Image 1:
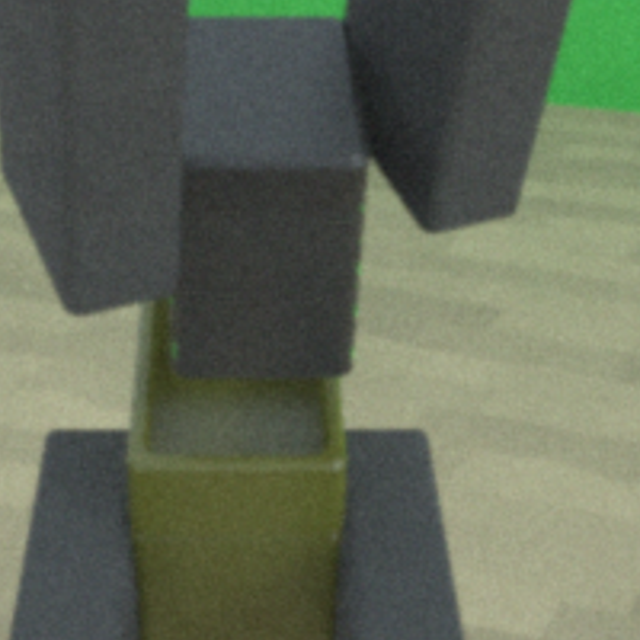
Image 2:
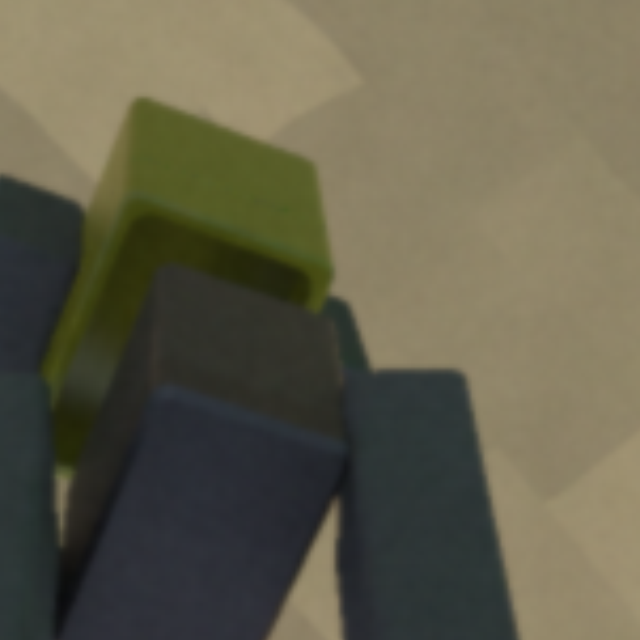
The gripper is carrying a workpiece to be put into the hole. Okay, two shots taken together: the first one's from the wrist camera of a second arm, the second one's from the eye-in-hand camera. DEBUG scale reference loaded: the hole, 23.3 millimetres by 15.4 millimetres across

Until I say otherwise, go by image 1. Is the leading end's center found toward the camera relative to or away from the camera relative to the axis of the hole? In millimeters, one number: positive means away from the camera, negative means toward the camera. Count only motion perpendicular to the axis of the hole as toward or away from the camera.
0.5
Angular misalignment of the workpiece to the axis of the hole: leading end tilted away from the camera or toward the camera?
Away
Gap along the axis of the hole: 7.0 mm
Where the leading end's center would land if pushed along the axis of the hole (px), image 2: (197, 370)
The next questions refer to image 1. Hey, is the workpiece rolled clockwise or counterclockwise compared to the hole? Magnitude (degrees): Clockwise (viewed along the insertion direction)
Counterclockwise, 1.0 degrees
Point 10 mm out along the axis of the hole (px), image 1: (236, 272)
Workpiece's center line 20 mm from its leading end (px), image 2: (198, 549)
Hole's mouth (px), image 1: (236, 367)
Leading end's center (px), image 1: (259, 298)
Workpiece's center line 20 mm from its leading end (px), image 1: (263, 86)
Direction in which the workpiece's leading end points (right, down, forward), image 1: [-0.01, 0.75, 0.66]
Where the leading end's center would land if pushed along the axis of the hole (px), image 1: (258, 363)
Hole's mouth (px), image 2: (173, 367)
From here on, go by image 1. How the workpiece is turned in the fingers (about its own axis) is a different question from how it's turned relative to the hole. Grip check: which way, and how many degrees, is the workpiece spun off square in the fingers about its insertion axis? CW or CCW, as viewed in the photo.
CW 21.3°
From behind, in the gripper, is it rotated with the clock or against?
with
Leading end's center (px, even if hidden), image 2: (198, 409)
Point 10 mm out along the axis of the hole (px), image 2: (172, 425)
